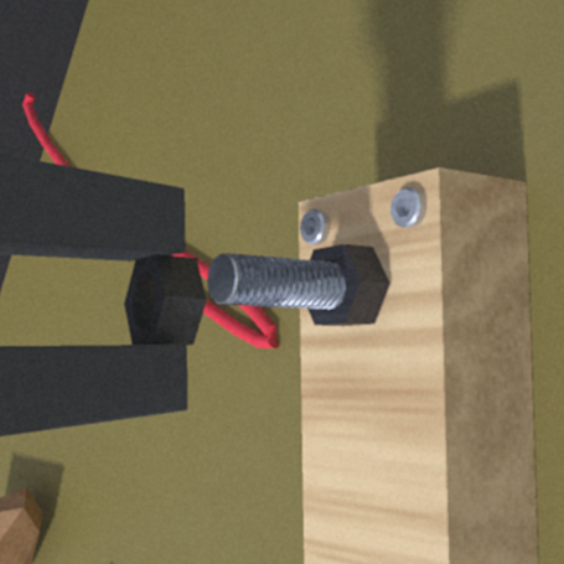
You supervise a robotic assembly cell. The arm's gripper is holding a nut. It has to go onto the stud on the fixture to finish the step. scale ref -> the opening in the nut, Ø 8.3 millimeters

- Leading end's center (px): (184, 303)
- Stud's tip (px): (220, 278)
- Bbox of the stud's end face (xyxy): [206, 253, 236, 303]
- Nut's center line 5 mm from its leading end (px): (154, 300)
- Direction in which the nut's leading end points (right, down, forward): [0.90, 0.07, 0.44]
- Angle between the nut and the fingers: 11°
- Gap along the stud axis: 5 mm
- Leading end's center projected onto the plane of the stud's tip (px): (213, 304)
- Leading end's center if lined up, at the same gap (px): (192, 276)
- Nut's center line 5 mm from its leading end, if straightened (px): (156, 302)
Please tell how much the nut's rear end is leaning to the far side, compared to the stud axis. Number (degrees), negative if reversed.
7
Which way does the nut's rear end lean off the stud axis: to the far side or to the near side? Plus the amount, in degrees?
Far side, 7°
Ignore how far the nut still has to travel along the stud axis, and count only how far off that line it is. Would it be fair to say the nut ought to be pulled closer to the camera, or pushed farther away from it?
pulled
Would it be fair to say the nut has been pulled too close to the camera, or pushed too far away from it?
pushed
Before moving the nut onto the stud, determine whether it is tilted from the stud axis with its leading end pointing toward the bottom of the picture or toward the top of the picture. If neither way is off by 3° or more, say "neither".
neither
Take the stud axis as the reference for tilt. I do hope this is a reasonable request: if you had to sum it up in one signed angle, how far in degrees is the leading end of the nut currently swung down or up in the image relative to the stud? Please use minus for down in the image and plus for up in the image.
-2°
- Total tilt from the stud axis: 8°
